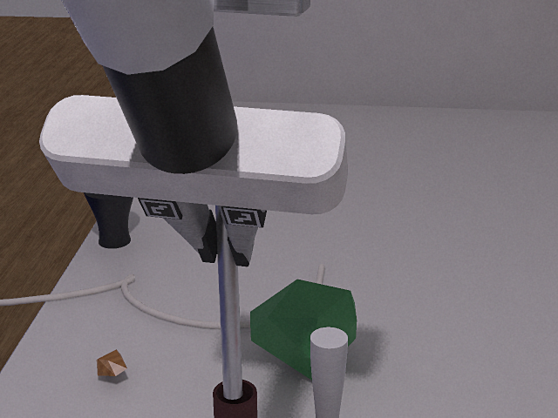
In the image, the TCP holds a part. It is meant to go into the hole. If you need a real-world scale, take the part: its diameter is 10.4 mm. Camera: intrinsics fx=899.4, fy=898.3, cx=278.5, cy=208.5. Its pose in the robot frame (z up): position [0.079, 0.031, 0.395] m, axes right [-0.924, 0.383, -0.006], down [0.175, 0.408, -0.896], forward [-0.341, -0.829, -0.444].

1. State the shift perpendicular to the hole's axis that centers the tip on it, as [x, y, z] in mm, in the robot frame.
[-2.2, -3.2, 0.0]
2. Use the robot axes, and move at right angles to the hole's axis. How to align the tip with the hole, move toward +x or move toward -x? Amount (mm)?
2 mm -x
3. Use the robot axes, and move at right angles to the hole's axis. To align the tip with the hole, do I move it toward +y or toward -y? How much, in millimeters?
3 mm -y
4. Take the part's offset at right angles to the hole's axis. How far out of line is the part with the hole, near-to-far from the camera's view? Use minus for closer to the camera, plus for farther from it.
-4 mm
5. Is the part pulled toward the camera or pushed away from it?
pulled
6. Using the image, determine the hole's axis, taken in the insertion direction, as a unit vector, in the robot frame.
[0.00, 0.00, -1.00]
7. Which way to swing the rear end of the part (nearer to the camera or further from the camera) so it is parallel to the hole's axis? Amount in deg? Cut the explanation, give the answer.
9° nearer
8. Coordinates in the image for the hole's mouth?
(234, 392)
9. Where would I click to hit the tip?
(233, 394)
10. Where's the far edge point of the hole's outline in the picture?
(234, 380)
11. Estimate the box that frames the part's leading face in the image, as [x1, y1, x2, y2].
[223, 389, 242, 399]
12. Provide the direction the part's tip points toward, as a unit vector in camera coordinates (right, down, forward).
[0.02, 0.95, 0.31]
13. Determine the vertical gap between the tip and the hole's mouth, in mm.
1
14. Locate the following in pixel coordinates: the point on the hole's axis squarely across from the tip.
(234, 390)
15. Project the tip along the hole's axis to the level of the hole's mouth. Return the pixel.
(233, 396)
